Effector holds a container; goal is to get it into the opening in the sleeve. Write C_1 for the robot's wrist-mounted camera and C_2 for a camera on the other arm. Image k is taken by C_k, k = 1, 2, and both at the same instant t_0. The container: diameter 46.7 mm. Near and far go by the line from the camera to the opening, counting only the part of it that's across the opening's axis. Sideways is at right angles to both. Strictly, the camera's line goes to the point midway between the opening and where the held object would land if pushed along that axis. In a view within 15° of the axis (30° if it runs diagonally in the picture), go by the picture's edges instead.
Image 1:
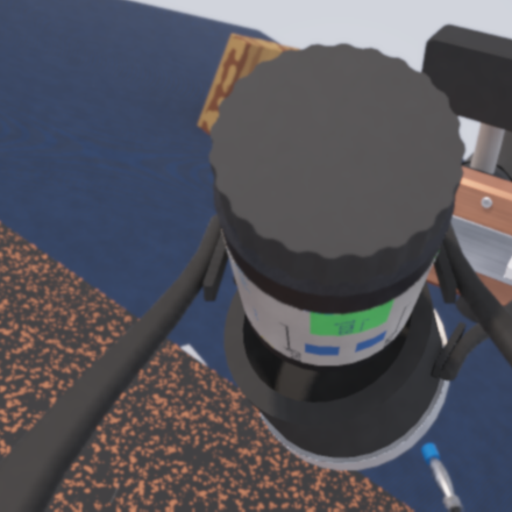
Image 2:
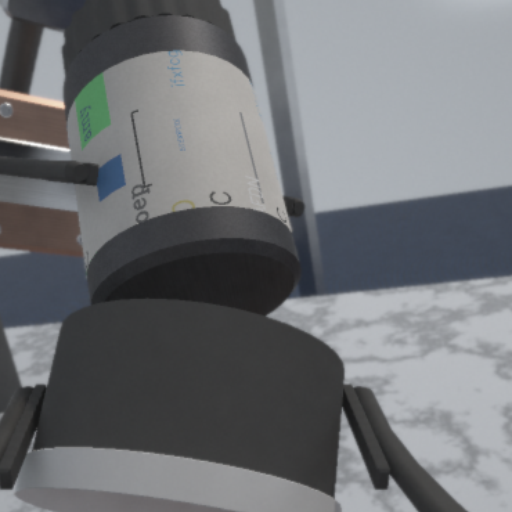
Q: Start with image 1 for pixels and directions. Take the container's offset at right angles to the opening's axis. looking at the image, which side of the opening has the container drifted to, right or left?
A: right
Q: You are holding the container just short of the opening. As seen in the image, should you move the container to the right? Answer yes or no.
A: No
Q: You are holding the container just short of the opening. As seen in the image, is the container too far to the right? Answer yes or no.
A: Yes
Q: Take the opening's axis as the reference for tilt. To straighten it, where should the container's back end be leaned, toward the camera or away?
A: It should be leaned away from the camera.
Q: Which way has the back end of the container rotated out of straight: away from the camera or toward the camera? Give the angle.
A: Toward the camera, 16°
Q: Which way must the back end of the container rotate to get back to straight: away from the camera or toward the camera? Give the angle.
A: Away from the camera, 16°
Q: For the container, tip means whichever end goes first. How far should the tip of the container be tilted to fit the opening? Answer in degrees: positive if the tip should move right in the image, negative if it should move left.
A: +10°
